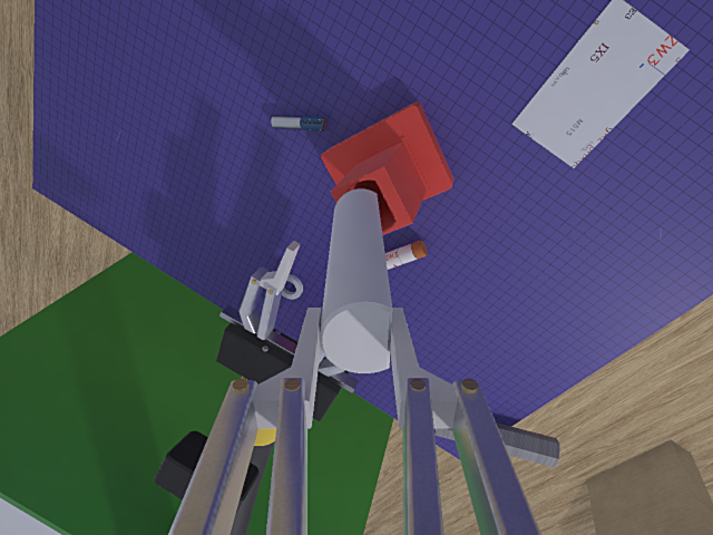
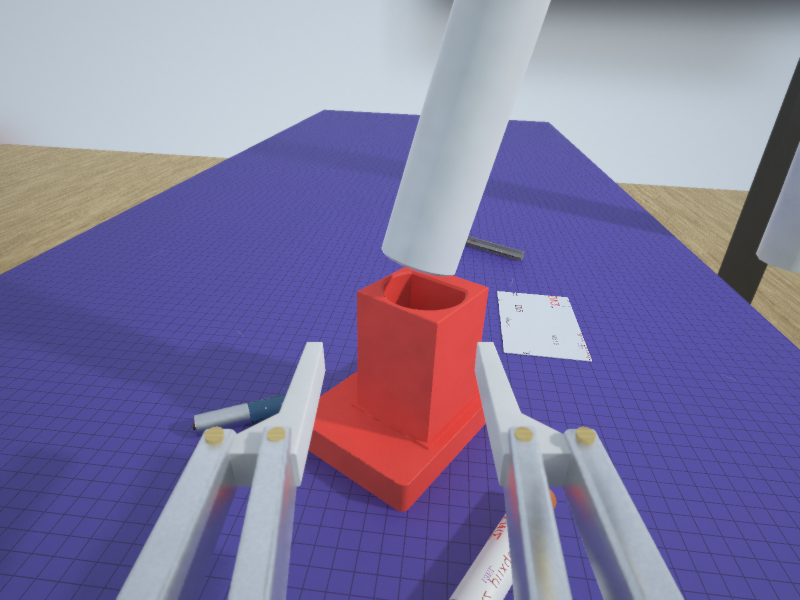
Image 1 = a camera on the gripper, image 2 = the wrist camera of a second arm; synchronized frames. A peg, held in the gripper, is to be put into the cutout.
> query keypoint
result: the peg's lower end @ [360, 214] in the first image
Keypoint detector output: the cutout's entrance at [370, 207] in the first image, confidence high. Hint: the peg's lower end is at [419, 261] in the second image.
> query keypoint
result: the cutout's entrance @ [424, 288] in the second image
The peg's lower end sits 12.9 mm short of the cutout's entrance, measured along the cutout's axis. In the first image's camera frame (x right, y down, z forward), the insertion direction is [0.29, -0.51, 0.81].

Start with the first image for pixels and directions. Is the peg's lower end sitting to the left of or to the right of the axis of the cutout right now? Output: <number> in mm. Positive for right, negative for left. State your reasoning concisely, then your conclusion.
Leading end at [360, 214], cutout at [370, 207]
Gap along the axis ≈ 12.9 mm
Pushed straight in, it lands at [366, 206]
Its miss has a component of 4.5 px left
Scale that way ≈ 1.51 px/mm
Offset = 4.5 / 1.51 = 3.0 mm
Final answer: -3.0
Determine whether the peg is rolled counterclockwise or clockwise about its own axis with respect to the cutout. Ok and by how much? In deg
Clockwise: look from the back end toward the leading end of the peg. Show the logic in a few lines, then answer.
Across its leading end, its midline runs from [341, 214] to [379, 214]
Matched to the cutout, that would run from [344, 222] to [377, 205]
So it's rolled about 29° clockwise
Final answer: 29° clockwise
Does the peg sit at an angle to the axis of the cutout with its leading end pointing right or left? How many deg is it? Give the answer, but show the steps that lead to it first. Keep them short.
Leading end at [360, 214]
50 mm back along its center line: [362, 250]
If it were straight, that would be at [334, 251]
The difference has a component of 26.6 px right
At about 1.86 px/mm, that's 26.6 / 1.86 = 14.3 mm
Its back end leans asin(14.3 / 50) = 17° that way, so its leading end points left
Final answer: 17° left
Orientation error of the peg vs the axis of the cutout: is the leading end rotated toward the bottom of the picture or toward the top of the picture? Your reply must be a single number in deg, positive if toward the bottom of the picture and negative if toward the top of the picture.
2
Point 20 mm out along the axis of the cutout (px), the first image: [362, 219]
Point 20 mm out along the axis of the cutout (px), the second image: [427, 245]
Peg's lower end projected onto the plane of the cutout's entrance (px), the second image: [417, 289]
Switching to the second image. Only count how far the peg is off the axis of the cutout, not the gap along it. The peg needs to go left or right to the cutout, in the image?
Right
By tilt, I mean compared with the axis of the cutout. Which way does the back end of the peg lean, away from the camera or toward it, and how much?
Away from the camera, 10 degrees.
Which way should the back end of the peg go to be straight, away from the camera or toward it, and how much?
Toward the camera, 10 degrees.
